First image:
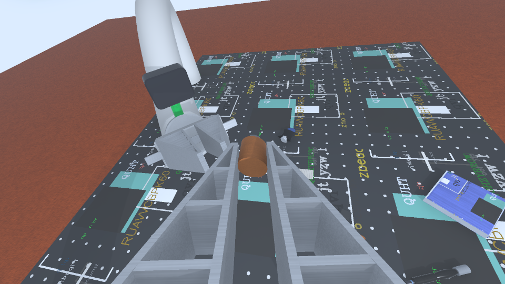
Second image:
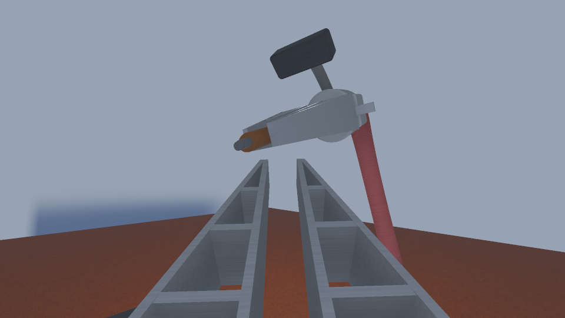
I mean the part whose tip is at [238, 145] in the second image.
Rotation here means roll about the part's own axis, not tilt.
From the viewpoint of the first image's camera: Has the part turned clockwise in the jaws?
Yes
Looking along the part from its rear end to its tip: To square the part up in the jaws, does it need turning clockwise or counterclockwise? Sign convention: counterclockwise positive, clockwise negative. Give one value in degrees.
18
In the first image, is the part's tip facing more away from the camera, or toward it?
Away
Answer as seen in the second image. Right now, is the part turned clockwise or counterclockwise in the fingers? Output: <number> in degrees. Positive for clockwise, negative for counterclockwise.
-18
